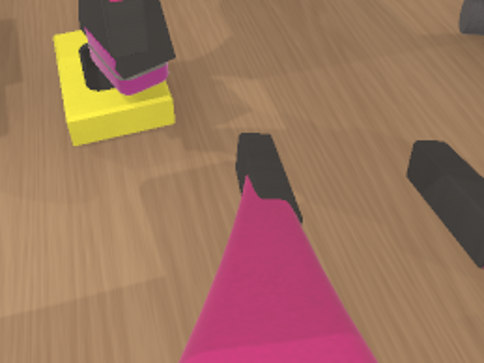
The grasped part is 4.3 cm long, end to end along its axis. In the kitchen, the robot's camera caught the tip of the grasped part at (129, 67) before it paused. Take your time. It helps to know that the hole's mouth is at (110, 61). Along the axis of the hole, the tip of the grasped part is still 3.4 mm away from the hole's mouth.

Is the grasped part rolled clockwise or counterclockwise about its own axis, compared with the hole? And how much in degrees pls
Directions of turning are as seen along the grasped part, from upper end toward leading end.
counterclockwise, 16.7 deg

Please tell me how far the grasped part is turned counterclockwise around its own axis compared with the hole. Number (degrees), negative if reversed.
16.7

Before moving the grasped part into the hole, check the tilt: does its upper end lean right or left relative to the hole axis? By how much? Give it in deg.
0.0 deg

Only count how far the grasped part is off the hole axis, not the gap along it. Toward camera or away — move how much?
8.9 mm away from the camera.

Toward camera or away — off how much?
8.9 mm toward the camera.

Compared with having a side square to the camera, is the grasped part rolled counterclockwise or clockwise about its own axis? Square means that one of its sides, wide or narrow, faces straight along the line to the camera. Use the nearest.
counterclockwise

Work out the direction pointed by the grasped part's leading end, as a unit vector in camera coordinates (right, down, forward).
[0.06, 0.71, 0.70]

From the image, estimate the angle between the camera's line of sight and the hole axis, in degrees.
54.2 deg

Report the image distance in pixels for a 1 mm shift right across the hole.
3.3

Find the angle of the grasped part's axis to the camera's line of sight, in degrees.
52.3 deg

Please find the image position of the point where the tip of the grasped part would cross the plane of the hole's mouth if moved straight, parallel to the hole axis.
(131, 76)

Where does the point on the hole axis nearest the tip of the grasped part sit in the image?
(109, 52)
